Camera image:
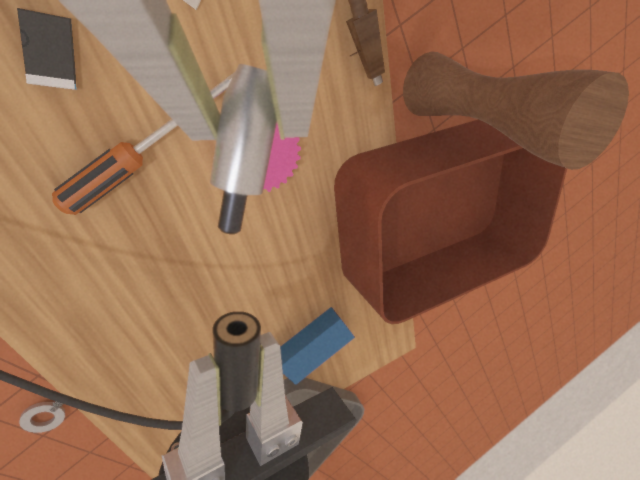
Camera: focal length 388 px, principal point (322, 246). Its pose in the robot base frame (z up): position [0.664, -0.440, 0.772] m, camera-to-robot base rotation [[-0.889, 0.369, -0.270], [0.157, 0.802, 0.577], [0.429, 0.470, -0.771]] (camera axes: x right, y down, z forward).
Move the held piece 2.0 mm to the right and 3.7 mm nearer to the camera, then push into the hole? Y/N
No. Swing the held piece's back end 10° to the left and 14° nearer to the camera, pivoting on its tip. Then make that move, and push it straight in.
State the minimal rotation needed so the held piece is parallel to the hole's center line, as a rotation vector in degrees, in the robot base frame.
[-11, 4, 13]
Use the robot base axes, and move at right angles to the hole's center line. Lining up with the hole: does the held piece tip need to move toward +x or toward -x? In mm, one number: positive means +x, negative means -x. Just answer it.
-0.9
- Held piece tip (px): (228, 231)
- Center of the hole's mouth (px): (237, 328)
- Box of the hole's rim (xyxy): [226, 320, 247, 336]
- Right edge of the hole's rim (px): (247, 327)
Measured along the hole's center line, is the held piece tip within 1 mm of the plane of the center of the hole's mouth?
No
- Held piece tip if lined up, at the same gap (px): (237, 240)
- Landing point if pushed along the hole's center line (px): (229, 318)
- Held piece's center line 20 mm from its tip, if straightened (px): (228, 152)
